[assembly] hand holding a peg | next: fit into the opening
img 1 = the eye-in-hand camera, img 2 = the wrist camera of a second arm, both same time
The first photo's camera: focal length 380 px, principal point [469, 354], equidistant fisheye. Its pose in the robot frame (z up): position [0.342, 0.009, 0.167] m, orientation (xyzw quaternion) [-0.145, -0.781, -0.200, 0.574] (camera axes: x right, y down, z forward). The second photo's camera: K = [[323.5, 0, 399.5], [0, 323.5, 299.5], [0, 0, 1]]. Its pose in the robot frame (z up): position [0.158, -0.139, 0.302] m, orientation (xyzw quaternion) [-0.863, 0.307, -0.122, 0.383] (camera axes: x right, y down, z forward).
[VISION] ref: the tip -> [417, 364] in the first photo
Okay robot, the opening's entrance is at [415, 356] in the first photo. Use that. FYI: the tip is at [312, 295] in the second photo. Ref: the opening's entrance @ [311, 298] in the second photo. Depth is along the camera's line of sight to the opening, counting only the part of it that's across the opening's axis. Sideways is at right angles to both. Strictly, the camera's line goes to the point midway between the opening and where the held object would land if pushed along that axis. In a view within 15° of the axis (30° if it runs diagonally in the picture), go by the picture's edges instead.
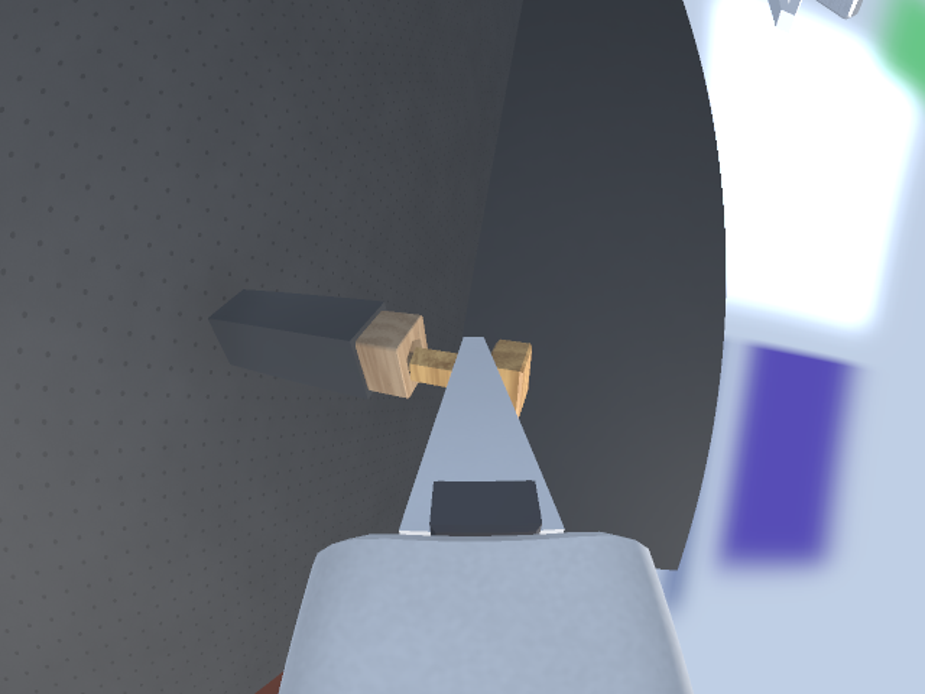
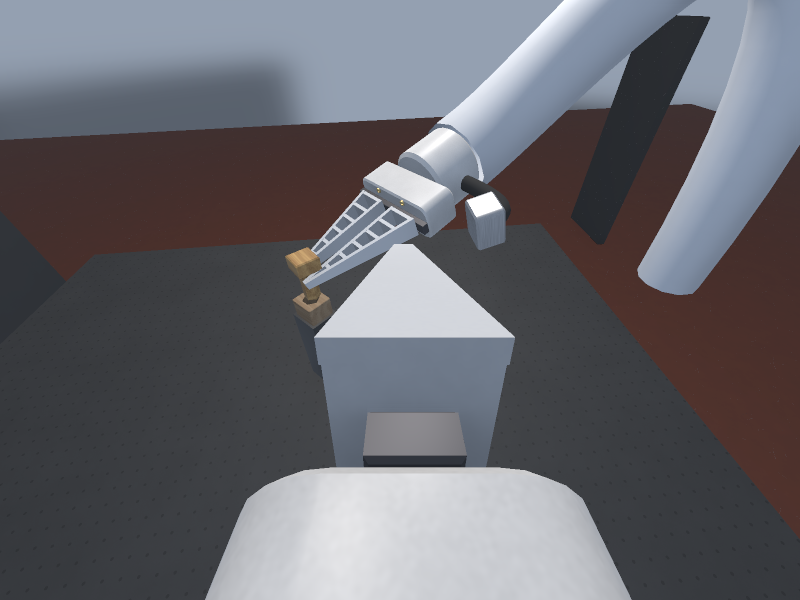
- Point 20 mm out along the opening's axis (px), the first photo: [463, 364]
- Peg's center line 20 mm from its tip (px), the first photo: [466, 372]
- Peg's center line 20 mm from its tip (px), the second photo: [307, 277]
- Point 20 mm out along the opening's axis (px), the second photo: [306, 281]
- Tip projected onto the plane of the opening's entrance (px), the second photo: [313, 296]
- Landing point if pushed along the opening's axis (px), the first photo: [412, 363]
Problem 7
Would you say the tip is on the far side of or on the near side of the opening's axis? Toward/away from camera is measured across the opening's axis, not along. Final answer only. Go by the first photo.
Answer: Near side
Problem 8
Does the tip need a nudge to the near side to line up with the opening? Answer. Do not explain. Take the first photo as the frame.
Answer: No
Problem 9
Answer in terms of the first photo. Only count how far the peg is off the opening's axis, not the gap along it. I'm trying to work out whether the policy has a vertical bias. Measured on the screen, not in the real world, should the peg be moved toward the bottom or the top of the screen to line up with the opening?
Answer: Top
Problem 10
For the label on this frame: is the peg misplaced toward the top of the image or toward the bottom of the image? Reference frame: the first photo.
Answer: Bottom
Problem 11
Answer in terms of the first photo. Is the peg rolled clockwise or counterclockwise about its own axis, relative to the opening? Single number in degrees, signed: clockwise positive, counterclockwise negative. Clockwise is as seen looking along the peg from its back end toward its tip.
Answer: 11
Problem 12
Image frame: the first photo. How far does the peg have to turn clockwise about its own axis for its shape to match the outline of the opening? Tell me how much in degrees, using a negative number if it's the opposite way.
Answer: -11
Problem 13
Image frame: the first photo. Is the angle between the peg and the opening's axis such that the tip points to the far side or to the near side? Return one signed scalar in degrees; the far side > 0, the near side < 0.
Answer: 0
